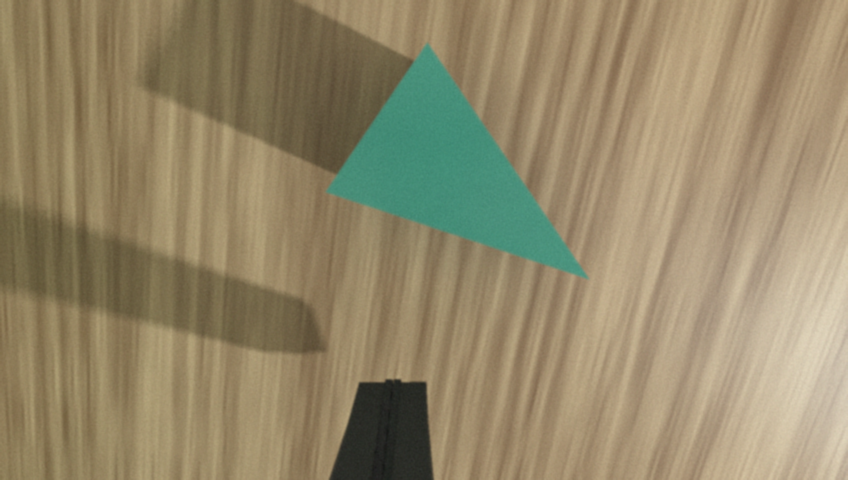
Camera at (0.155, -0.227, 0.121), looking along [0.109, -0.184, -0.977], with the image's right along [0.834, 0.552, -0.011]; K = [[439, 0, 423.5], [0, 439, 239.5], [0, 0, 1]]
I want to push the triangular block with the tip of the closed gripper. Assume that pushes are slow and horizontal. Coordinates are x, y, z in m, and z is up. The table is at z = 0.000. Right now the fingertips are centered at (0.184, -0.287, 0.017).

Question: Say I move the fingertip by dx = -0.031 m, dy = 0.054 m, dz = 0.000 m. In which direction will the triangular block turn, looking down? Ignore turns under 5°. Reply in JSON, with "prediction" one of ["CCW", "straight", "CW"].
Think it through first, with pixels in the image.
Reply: The push goes from (394, 399) to (406, 160).
In the image, it goes mostly up.
The center of mass is at (446, 171).
The push's line passes left of the center of mass.
Pushing up, left of the center of mass, turns it clockwise.
Answer: {"prediction": "CW"}
